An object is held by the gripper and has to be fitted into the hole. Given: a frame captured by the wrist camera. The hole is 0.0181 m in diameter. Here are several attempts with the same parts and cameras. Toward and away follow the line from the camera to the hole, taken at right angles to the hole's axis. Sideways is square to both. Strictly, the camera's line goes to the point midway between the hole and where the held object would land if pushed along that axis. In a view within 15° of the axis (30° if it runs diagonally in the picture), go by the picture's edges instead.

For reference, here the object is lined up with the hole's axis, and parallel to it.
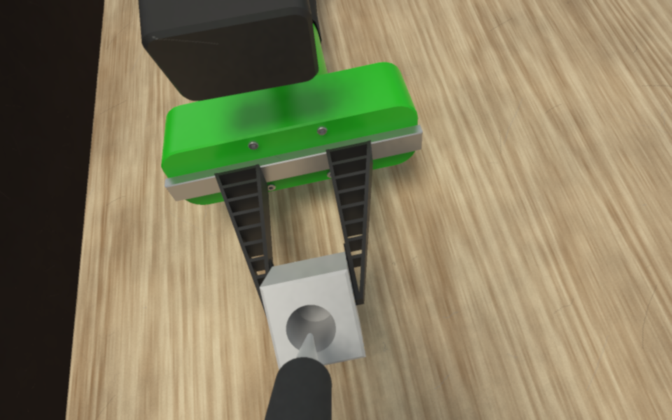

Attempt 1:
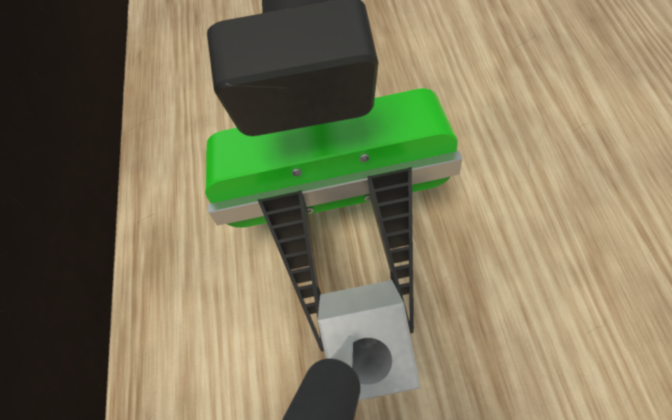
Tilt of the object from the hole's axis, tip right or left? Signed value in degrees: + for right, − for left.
+10
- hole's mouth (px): [367, 361]
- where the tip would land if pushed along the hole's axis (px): [349, 327]
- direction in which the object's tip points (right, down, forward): [0.18, -0.09, 0.98]

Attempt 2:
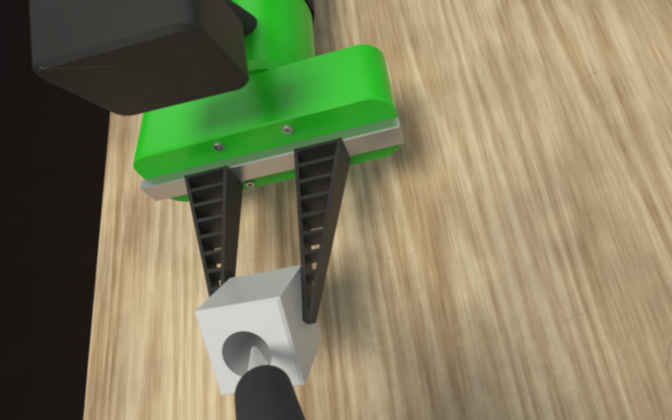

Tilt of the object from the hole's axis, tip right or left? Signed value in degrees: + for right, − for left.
-15
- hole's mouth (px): [246, 354]
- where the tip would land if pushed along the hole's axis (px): [256, 345]
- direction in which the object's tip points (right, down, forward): [-0.26, -0.04, 0.96]

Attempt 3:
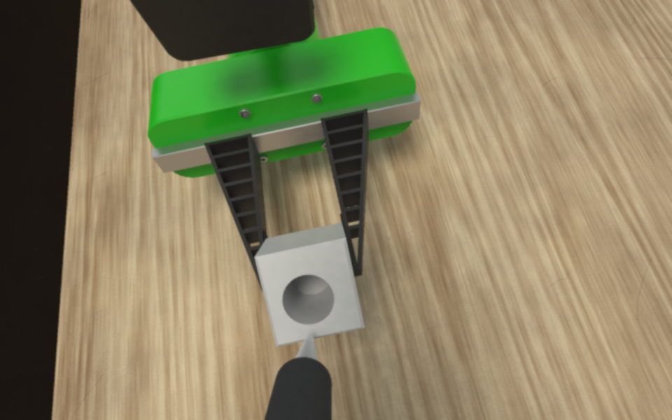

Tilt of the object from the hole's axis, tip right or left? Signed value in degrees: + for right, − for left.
+2
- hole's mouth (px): [308, 299]
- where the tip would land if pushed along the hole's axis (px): [310, 332]
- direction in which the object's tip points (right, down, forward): [-0.01, -0.10, 1.00]

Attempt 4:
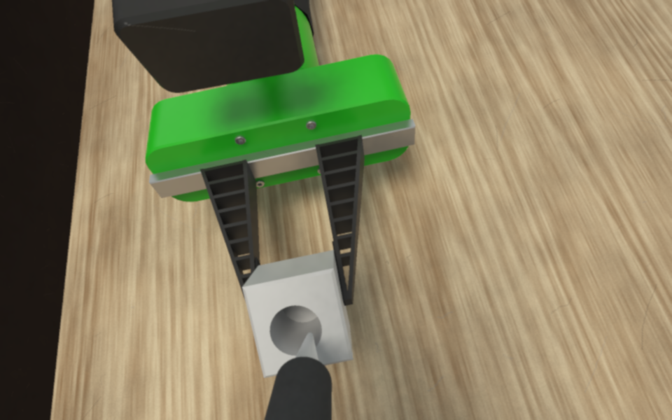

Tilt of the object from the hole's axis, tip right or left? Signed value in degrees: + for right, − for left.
0
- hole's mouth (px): [295, 330]
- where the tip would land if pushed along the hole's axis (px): [310, 335]
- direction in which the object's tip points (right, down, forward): [-0.01, -0.10, 0.99]

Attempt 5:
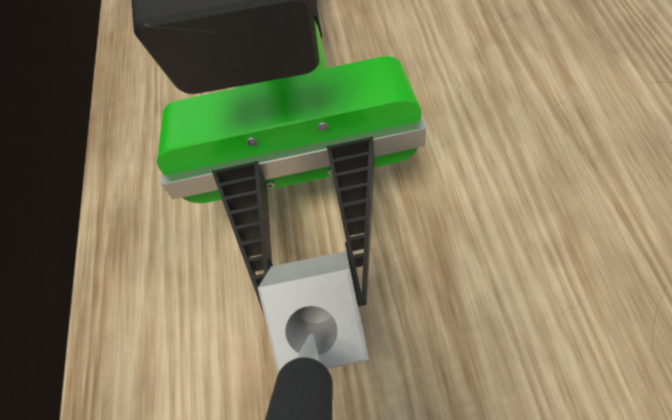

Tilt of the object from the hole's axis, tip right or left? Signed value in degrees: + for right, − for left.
0
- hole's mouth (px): [311, 331]
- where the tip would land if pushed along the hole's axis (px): [311, 336]
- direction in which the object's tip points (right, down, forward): [0.00, -0.10, 1.00]

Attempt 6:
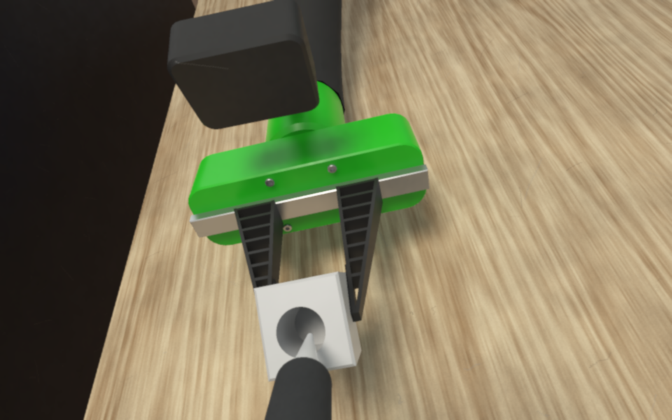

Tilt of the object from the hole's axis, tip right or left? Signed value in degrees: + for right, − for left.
-7
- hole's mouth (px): [300, 332]
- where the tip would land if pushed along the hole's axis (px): [312, 333]
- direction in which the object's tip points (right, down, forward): [-0.01, -0.10, 1.00]
